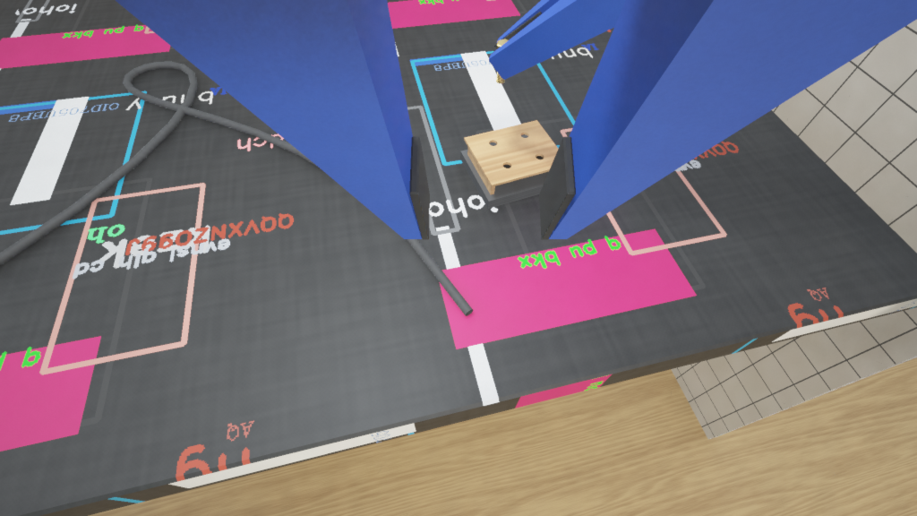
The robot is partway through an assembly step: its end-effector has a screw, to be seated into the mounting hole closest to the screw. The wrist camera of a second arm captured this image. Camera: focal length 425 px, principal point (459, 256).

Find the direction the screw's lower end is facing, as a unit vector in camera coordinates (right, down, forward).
[-0.03, 0.56, 0.83]
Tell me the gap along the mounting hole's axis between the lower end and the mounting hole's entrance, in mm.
54
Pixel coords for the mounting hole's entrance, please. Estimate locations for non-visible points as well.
(493, 143)
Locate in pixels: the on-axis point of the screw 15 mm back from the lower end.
(502, 60)
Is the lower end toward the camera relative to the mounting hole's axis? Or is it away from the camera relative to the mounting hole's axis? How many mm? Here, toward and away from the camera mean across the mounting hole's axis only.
0 mm
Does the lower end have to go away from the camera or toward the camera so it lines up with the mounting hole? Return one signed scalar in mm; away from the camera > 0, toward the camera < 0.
0
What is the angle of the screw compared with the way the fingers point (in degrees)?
45
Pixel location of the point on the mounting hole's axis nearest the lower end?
(500, 81)
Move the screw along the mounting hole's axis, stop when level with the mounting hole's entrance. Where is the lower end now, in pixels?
(493, 143)
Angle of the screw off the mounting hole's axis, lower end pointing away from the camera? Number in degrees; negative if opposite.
0
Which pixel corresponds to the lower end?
(500, 81)
